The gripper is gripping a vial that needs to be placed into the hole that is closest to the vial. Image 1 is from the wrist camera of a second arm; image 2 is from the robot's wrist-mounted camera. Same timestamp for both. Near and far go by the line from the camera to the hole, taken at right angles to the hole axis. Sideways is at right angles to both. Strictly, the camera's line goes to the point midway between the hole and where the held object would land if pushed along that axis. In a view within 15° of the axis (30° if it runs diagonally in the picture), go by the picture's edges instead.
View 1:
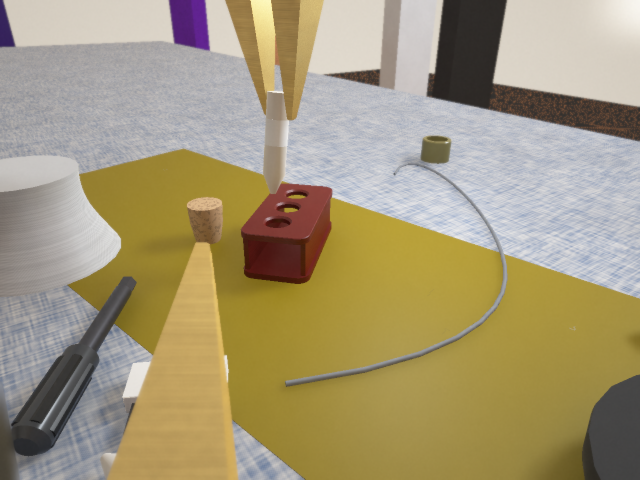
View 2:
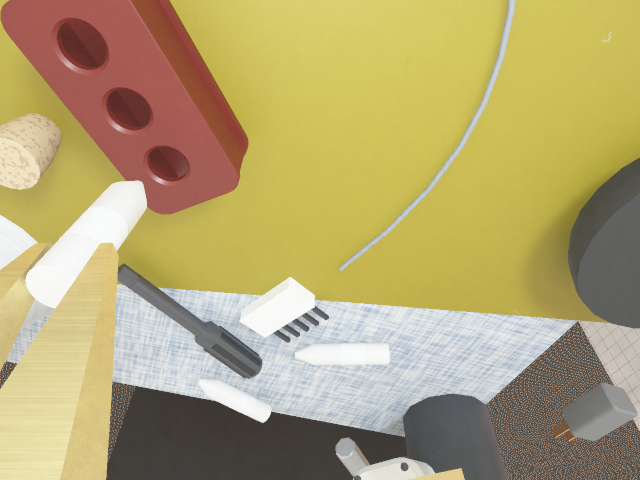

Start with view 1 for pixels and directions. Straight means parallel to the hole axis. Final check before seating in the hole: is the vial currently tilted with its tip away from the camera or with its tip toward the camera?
It is tilted with its tip 6.0° toward the camera.
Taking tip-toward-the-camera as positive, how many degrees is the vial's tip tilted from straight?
6.0 degrees
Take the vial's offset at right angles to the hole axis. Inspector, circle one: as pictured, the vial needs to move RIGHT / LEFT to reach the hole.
Right
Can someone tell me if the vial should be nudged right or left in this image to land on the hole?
It should be nudged right.
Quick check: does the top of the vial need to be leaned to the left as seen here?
Yes.
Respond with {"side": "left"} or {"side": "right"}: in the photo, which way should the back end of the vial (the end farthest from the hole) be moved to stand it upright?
{"side": "left"}
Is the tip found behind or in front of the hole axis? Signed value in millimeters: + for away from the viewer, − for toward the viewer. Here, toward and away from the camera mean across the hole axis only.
+5.0
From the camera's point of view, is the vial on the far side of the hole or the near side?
The far side
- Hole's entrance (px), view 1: (277, 221)
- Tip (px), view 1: (272, 193)
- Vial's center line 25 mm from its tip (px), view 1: (275, 152)
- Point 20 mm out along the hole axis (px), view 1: (276, 191)
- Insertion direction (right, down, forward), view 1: [-0.01, 0.89, 0.46]
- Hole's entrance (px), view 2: (166, 166)
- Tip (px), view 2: (138, 184)
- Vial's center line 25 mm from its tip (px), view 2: (110, 219)
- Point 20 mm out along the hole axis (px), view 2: (151, 195)
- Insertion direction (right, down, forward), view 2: [0.01, -0.64, 0.77]
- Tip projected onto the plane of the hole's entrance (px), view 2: (152, 160)
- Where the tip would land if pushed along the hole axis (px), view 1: (273, 218)
